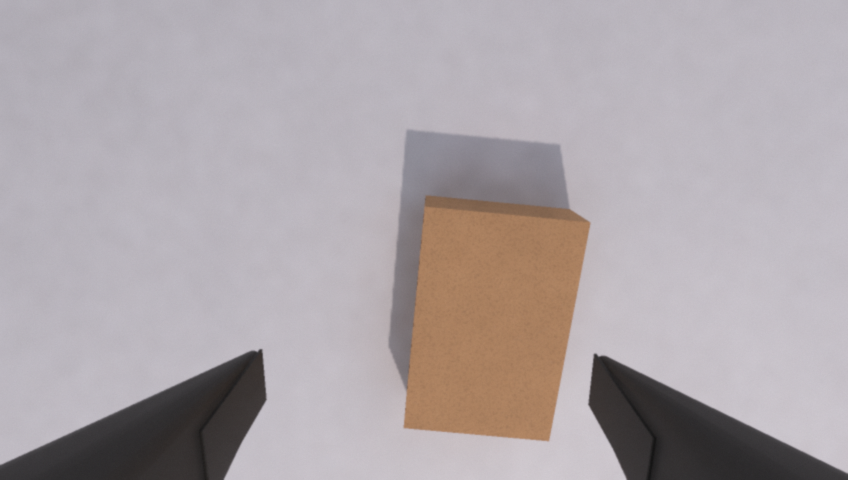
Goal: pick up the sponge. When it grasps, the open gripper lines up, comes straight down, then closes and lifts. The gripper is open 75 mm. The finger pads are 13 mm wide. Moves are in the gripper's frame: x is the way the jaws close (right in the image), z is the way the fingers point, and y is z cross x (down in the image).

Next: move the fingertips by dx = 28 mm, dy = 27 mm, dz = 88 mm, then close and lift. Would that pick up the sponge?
Yes.

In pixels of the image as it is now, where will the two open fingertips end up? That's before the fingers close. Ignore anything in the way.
(406, 323) and (581, 325)

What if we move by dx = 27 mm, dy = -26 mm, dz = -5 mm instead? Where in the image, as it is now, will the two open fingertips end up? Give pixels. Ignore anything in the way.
(375, 275) and (740, 280)

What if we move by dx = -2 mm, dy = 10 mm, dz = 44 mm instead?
(306, 330) and (535, 334)

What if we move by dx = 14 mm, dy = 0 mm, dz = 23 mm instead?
(341, 331) and (612, 334)

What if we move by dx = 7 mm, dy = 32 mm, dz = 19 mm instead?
(320, 438) and (582, 442)

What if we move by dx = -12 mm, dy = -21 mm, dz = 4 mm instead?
(211, 282) and (542, 286)

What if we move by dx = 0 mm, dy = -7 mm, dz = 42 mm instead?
(308, 282) and (548, 285)

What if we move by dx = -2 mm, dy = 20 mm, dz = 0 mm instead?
(263, 449) and (573, 454)
